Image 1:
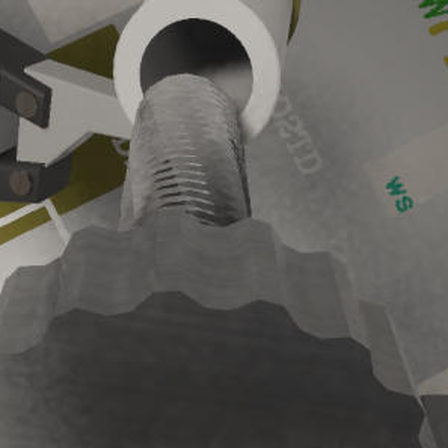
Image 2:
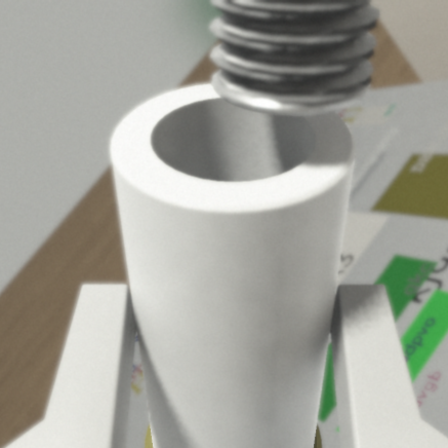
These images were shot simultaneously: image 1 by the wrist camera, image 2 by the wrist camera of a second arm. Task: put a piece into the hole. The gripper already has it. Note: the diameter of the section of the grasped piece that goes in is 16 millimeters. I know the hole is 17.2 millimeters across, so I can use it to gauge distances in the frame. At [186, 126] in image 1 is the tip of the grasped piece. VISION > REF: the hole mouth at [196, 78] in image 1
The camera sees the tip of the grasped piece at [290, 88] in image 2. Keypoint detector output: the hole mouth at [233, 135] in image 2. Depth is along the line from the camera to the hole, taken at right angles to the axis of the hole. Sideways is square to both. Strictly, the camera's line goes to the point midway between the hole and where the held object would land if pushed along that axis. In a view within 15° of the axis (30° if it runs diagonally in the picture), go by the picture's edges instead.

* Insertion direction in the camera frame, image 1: [0.10, -0.55, 0.83]
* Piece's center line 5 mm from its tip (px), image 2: [293, 35]
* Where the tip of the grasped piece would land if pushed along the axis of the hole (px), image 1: [190, 115]
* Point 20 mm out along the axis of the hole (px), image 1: [178, 119]
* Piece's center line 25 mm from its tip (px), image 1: [186, 191]
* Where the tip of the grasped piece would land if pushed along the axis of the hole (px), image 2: [287, 134]
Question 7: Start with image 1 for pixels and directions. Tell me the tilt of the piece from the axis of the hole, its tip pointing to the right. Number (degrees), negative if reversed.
-7
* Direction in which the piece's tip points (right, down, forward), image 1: [-0.02, -0.57, 0.82]
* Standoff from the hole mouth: 5.1 mm
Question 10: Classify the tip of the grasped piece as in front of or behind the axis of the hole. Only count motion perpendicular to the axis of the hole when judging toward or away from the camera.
Behind
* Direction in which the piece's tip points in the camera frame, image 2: [0.00, 0.82, 0.57]
